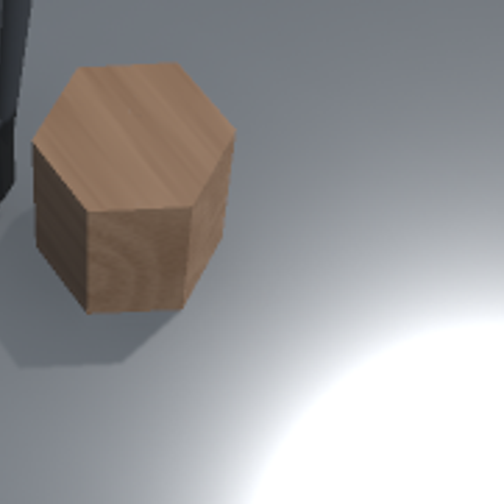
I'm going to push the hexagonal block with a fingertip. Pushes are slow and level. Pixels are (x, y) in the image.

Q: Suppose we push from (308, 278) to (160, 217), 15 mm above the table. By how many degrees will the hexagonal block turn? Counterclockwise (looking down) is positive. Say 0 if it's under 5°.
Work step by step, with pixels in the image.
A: In the image, it goes mostly left.
The center of mass is at (131, 191). Projected to the push's height, it's at (130, 203).
The push's line passes through the center of mass.
Pushing left, through the center of mass, slides it with almost no turn.
Answer: 0
